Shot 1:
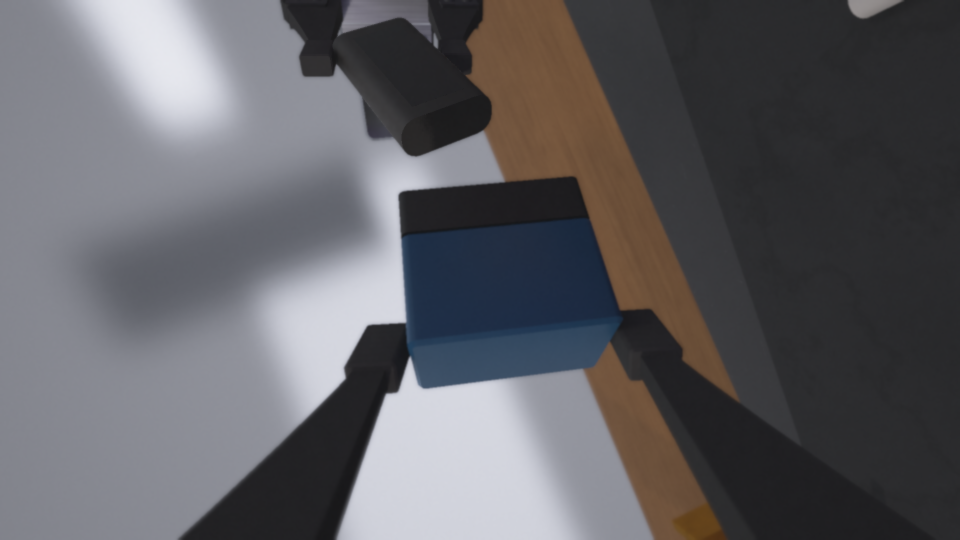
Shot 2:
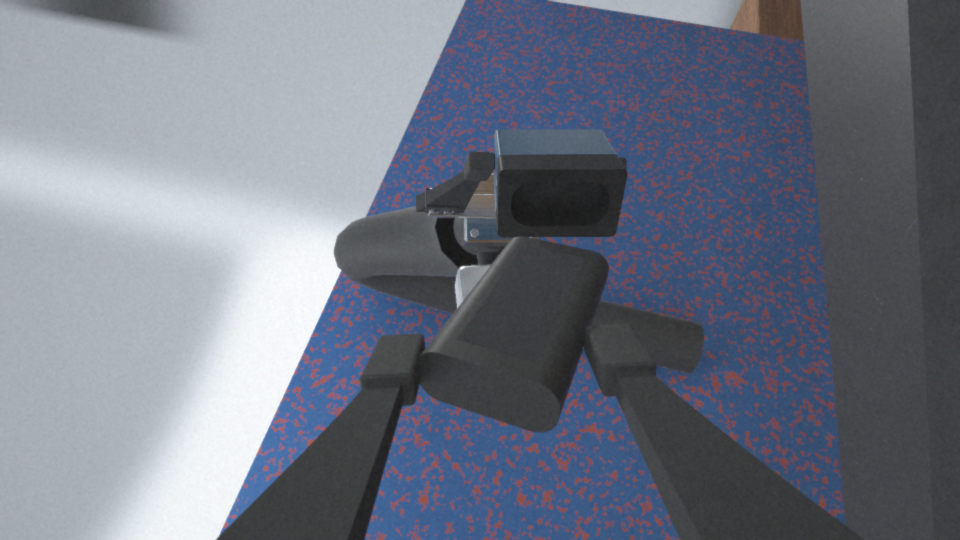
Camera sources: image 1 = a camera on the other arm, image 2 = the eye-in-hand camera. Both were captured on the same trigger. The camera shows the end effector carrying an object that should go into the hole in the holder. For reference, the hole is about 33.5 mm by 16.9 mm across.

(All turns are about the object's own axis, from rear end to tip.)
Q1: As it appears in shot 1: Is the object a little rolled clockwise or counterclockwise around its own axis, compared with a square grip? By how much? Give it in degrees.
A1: 5° counterclockwise
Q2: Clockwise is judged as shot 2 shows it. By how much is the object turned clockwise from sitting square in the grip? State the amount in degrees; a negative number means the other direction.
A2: 5
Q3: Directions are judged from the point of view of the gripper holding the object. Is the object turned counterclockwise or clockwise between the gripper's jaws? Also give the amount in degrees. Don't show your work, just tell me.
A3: 5° clockwise
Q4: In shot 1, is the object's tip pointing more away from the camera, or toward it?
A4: Toward
